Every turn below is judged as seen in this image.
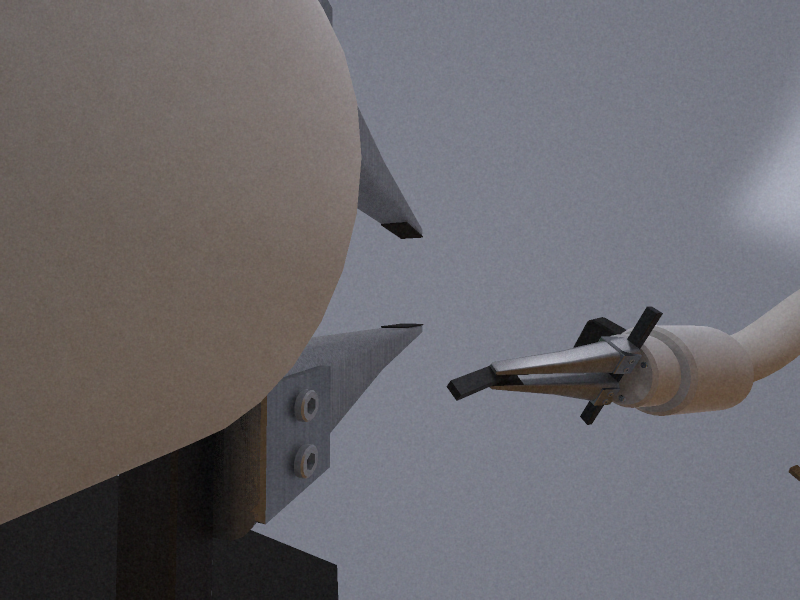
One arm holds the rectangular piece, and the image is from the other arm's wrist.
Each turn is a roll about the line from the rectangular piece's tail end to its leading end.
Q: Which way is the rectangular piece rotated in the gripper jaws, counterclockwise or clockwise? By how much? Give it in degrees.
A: 13 deg clockwise
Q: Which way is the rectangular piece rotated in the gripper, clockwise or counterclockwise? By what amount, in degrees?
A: 13 deg clockwise
